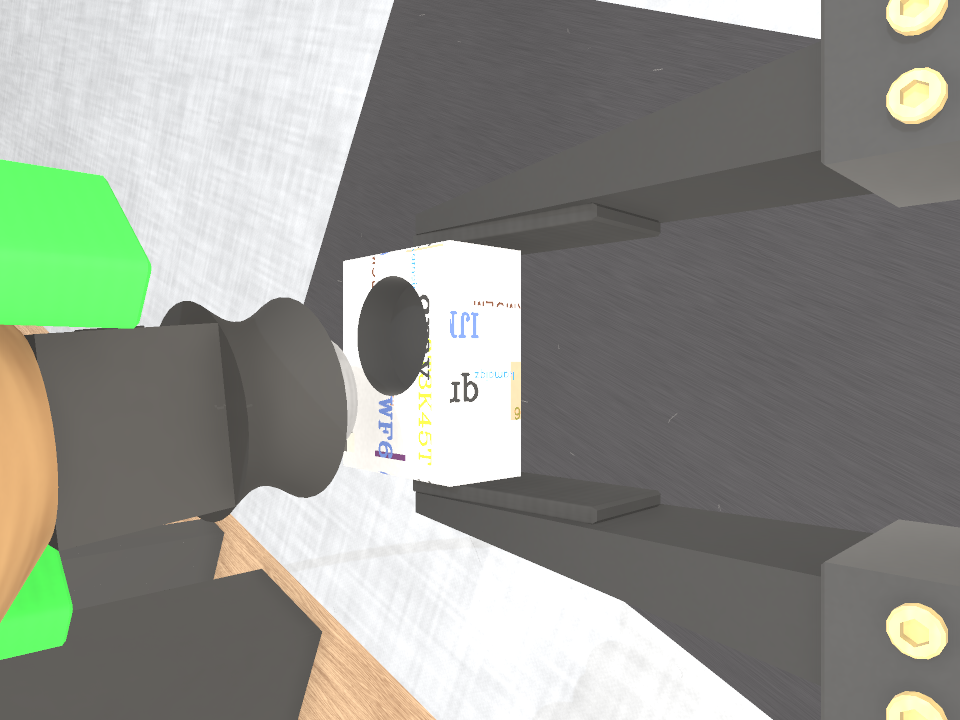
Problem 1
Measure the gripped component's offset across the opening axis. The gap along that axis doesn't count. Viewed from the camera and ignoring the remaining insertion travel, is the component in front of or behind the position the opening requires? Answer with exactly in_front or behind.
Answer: behind
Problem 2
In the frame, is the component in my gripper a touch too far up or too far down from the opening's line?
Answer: down
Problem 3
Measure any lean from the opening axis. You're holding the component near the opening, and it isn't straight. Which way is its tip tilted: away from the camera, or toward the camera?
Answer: away
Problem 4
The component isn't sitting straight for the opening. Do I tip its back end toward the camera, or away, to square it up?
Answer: Away
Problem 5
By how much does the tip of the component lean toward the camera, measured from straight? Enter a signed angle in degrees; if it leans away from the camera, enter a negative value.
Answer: -2.7°
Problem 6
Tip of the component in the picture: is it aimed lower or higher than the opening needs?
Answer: higher
